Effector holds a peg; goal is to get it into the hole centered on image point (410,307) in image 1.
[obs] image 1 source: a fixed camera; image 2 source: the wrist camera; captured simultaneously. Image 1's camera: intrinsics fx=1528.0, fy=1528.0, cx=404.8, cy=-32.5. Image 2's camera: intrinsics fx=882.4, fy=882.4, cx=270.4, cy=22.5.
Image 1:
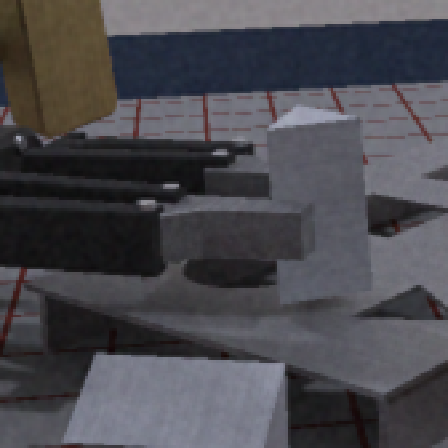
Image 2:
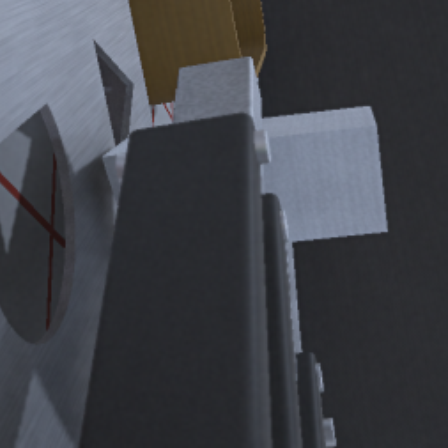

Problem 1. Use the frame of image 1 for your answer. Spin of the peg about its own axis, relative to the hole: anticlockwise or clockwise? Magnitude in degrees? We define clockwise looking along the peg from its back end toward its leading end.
anticlockwise, 23°
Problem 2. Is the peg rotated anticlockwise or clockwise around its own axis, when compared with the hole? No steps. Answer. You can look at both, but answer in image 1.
anticlockwise
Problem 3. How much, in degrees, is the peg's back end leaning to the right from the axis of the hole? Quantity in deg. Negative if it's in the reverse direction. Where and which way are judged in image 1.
-2
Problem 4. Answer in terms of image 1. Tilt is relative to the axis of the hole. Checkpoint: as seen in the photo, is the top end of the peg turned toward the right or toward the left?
left
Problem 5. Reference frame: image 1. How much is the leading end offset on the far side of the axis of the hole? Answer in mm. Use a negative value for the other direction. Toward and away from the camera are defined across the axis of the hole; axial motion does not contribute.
6.5
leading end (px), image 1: (321, 288)
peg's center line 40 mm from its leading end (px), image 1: (310, 145)
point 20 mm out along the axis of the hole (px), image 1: (408, 235)
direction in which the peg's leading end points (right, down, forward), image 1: [0.07, 0.99, 0.16]
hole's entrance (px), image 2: (117, 102)
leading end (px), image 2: (124, 182)
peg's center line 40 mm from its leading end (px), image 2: (335, 158)
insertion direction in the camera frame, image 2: [-0.98, 0.17, 0.06]
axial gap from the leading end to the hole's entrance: 3.9 mm
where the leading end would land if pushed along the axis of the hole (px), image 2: (104, 185)
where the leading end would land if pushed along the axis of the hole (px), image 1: (321, 301)
